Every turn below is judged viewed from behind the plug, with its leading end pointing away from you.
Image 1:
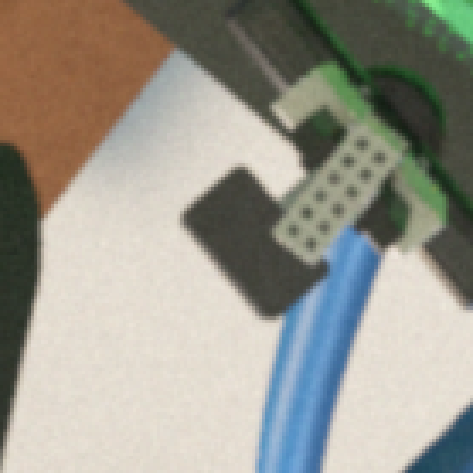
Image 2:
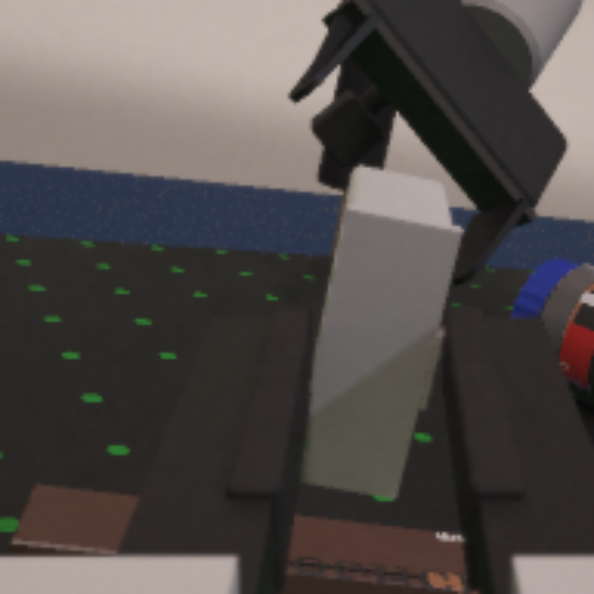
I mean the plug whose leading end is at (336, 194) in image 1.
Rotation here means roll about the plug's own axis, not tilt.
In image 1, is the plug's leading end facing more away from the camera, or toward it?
toward
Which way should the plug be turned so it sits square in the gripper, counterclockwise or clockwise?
counterclockwise
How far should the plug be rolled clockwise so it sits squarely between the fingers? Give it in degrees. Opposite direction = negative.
-12
